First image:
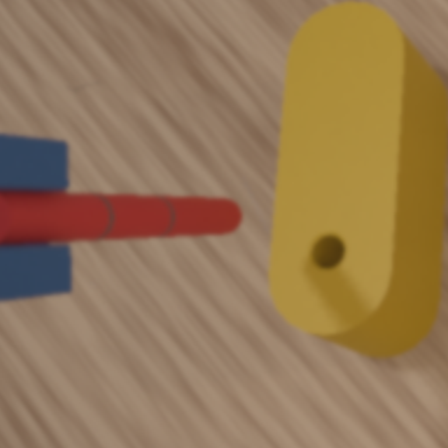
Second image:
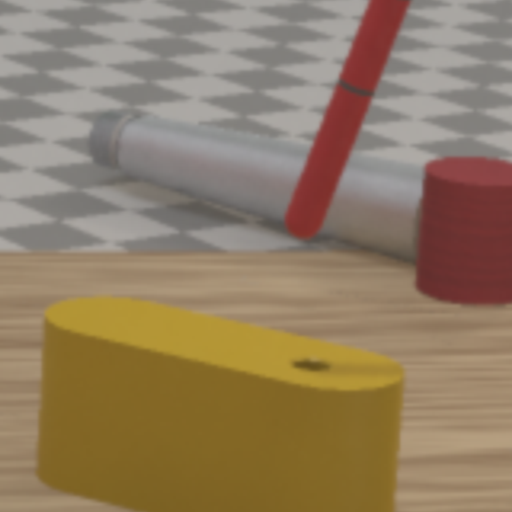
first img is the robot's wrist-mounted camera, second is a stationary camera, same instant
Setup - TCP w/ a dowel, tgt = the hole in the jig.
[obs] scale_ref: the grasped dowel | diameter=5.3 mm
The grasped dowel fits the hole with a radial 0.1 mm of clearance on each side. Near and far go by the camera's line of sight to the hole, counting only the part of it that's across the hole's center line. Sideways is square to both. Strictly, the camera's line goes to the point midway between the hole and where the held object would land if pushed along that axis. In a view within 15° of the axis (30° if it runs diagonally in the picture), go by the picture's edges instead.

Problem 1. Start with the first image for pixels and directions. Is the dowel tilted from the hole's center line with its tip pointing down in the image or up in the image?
Up
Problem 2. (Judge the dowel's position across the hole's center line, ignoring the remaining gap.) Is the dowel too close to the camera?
No.
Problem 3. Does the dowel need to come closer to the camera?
Yes.
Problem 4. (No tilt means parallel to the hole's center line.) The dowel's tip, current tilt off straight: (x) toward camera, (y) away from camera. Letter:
y
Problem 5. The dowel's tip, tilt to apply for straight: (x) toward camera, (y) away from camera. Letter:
x
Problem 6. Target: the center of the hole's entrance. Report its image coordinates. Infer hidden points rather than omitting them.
(327, 251)
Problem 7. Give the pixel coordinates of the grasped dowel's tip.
(230, 216)
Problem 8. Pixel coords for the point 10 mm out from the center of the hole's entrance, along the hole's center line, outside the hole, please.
(299, 235)
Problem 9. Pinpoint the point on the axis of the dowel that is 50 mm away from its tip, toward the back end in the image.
(20, 217)
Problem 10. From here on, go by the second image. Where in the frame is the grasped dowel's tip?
(297, 236)
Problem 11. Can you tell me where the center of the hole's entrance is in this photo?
(310, 363)
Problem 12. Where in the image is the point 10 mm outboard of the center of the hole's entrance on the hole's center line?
(315, 295)
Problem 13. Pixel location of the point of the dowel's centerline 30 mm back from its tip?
(374, 39)
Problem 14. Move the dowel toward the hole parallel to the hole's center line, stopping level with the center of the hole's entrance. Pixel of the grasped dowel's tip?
(287, 372)
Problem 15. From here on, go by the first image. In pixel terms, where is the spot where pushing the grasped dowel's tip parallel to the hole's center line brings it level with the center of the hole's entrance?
(291, 250)
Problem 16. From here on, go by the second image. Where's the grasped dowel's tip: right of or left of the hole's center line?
Left
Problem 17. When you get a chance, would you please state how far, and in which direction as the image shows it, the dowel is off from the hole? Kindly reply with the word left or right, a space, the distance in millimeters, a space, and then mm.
left 3.1 mm
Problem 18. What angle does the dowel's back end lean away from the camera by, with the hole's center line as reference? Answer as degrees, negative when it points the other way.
-3
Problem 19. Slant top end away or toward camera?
away
